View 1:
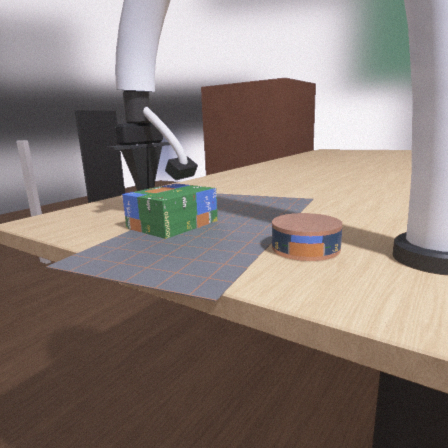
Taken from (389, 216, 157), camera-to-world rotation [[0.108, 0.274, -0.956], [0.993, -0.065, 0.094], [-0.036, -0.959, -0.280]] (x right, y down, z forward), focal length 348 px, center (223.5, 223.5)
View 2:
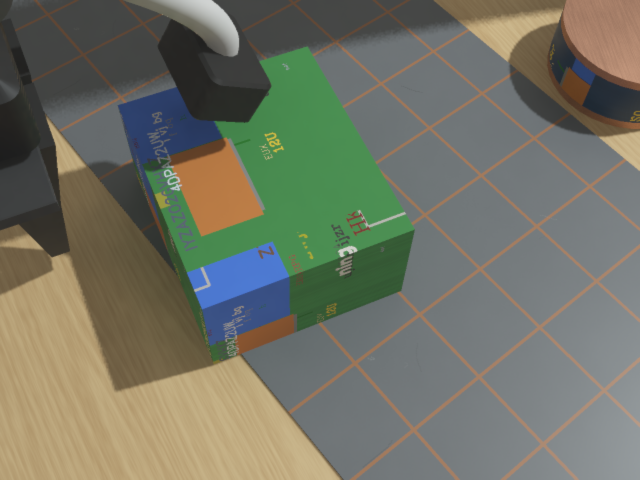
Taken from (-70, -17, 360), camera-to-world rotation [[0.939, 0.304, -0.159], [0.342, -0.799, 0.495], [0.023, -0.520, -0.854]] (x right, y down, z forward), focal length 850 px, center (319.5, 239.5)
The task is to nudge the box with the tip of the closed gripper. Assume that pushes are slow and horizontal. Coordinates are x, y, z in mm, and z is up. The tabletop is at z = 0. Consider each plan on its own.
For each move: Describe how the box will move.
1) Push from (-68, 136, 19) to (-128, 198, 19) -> It slides, and turns counterclockwise by about 20° (seen from above).
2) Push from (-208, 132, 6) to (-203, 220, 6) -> It slides, and turns clockwise by about 30° (seen from above).
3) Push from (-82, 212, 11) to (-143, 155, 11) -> It slides, and turns clockwise by about 30° (seen from above).
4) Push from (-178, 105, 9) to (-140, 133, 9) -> It slides, and turns counterclockwise by about 20° (seen from above).
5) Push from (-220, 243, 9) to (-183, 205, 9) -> It slides along with almost no turn.
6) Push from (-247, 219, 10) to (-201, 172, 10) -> It slides, and turns counterclockwise by about 25° (seen from above).
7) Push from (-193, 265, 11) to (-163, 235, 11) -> It slides, and turns clockwise by about 15° (seen from above).
